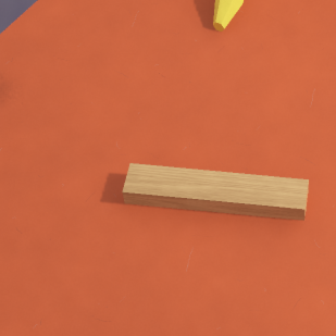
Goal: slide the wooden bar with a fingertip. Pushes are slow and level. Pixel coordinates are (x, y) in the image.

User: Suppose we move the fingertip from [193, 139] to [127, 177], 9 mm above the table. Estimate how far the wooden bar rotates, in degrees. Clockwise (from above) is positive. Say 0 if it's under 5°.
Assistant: -15

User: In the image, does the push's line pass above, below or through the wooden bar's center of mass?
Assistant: Above it

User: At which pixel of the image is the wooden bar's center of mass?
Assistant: [216, 191]

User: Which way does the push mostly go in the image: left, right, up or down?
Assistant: left
